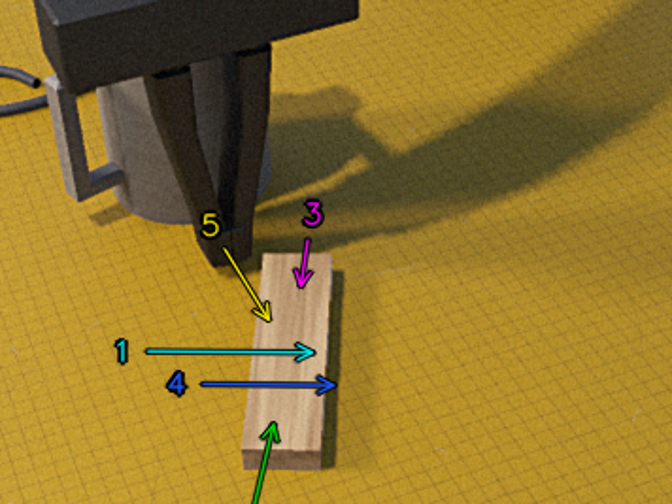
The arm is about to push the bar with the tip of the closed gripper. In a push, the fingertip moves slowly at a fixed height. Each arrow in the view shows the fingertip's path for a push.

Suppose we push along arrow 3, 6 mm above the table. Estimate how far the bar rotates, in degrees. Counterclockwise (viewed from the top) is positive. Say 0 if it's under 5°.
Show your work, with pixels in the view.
The push goes from (307, 239) to (300, 286).
In the view, it goes mostly down.
The center of mass is at (290, 354).
The push's line passes through the center of mass.
Pushing down, through the center of mass, slides it with almost no turn.
Answer: 0
